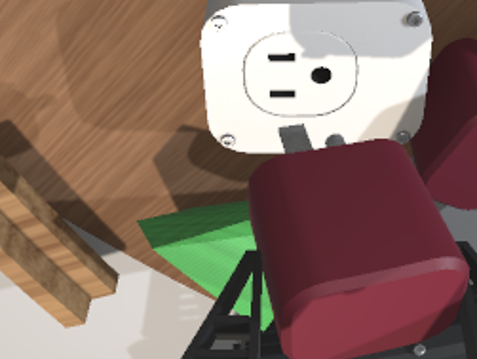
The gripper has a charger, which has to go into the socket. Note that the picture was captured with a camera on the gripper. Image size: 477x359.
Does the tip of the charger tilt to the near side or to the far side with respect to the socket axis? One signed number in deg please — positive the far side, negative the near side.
0

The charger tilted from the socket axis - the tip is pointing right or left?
Left

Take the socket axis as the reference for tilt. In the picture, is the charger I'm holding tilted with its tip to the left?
Yes
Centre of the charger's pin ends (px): x=310, y=143
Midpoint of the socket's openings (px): x=300, y=75
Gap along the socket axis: 29.4 mm
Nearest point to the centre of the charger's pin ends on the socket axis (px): x=302, y=144
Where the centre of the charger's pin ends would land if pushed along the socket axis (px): x=307, y=75
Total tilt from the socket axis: 12°
